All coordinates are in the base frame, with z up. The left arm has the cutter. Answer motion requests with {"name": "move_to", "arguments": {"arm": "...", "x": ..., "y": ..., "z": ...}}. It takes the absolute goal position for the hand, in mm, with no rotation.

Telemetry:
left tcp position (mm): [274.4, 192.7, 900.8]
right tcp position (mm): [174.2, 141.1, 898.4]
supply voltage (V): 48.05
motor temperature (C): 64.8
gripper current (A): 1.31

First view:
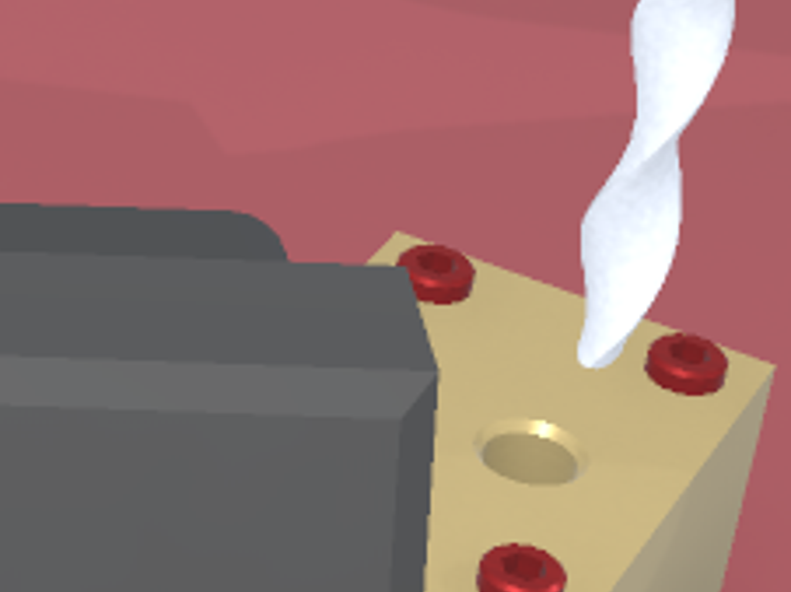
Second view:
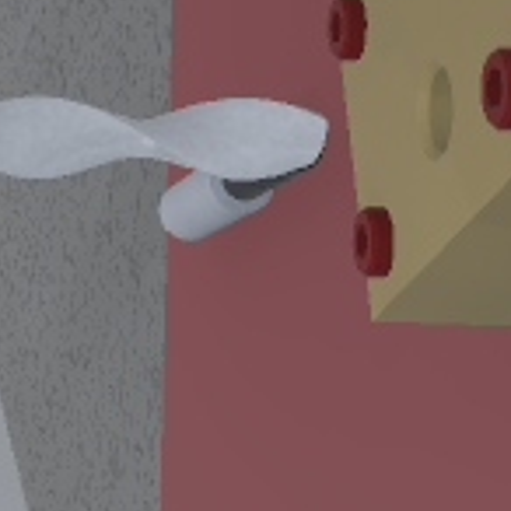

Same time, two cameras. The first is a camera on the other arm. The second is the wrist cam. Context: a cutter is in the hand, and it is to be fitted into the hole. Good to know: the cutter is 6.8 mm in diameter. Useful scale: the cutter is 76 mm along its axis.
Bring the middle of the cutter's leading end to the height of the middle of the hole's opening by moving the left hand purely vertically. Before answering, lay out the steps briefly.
Now at [274.4, 192.7, 900.8]
Move by [0.0, 0.0, -10.4]
x: 274.4 + 0.0 = 274.4
y: 192.7 + 0.0 = 192.7
z: 900.8 - 10.4 = 890.4
Answer: {"name": "move_to", "arguments": {"arm": "left", "x": 274.4, "y": 192.7, "z": 890.4}}
